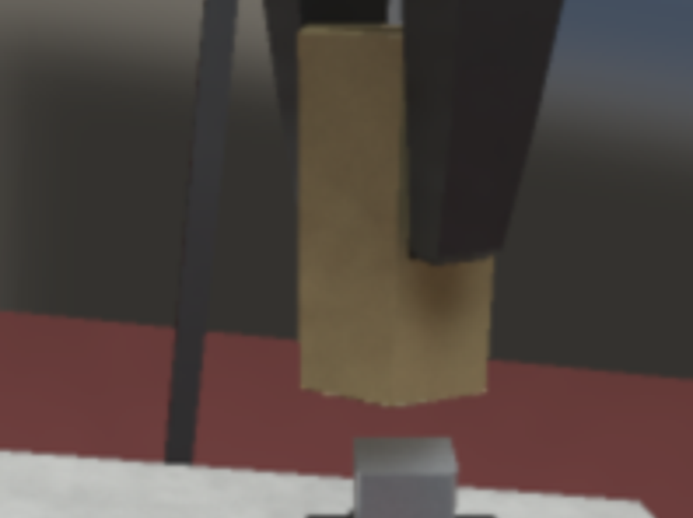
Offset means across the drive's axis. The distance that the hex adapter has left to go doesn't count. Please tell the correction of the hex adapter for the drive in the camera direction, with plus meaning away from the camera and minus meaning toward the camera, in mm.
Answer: -2.3 mm
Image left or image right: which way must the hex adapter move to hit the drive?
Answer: Image right
